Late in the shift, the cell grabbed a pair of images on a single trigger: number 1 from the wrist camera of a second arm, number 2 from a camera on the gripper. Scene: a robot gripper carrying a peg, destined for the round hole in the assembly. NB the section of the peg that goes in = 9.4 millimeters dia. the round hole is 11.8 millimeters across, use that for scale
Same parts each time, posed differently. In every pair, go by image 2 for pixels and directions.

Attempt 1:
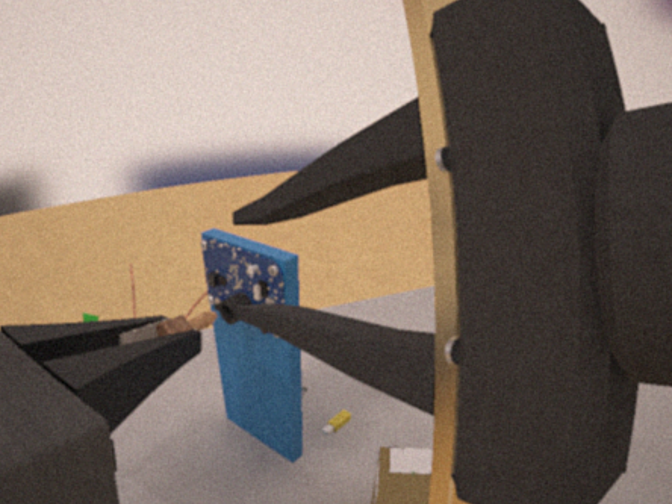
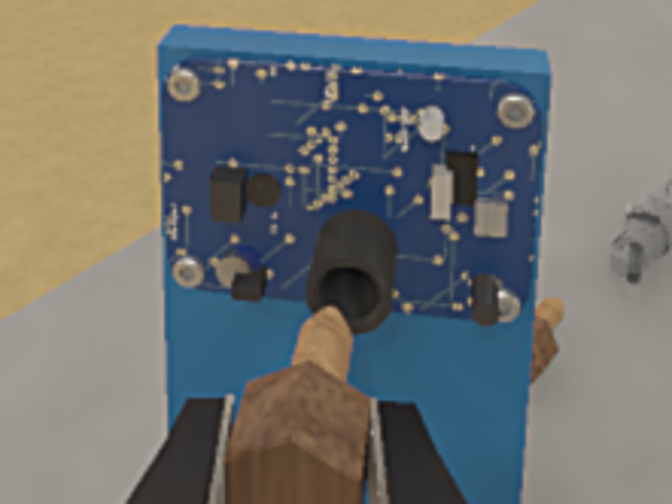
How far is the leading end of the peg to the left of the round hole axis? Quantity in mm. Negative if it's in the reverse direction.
2.5

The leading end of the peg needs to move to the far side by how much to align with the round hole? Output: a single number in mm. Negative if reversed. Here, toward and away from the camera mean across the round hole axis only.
1.0
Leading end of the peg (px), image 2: (330, 316)
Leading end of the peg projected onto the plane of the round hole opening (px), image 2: (336, 288)

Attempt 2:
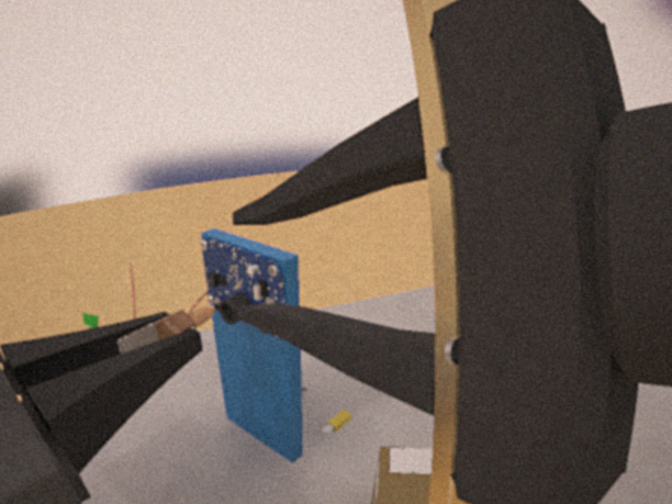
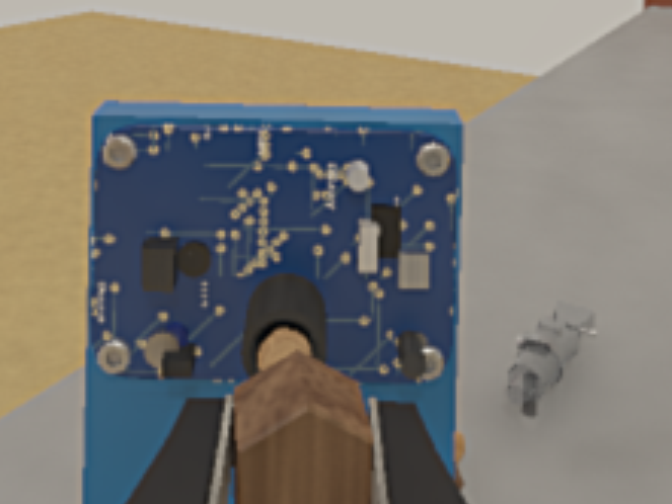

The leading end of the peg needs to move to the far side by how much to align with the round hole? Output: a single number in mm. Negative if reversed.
8.1
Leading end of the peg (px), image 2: (282, 340)
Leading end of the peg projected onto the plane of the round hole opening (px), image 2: (284, 311)
